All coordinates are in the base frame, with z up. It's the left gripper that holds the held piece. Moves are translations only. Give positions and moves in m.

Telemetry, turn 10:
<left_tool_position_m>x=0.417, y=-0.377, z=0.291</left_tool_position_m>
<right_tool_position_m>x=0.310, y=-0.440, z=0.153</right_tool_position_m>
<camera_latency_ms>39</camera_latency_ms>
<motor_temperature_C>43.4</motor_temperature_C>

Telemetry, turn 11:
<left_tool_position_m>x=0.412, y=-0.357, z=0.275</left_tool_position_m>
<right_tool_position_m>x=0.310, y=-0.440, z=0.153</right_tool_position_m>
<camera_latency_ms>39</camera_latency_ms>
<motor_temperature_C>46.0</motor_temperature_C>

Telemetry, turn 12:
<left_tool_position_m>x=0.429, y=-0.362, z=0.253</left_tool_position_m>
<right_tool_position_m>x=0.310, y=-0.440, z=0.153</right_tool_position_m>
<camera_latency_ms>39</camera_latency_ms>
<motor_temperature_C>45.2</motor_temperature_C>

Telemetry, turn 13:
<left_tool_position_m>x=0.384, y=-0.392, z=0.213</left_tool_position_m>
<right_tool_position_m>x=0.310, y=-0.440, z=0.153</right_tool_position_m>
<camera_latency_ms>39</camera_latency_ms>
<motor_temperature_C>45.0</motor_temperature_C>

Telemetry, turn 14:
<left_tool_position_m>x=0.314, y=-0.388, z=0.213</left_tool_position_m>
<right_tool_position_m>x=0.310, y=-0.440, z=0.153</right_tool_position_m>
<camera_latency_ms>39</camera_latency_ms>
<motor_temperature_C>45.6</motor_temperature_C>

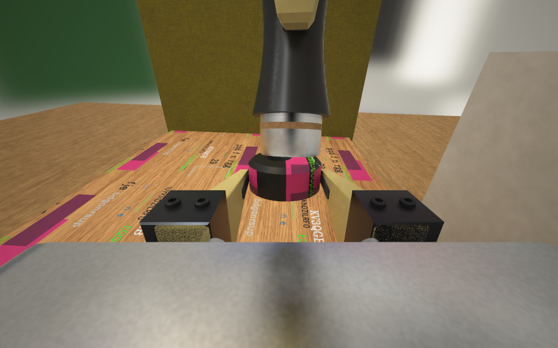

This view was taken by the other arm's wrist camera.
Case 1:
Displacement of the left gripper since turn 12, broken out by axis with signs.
x=-0.115, y=-0.026, z=-0.040
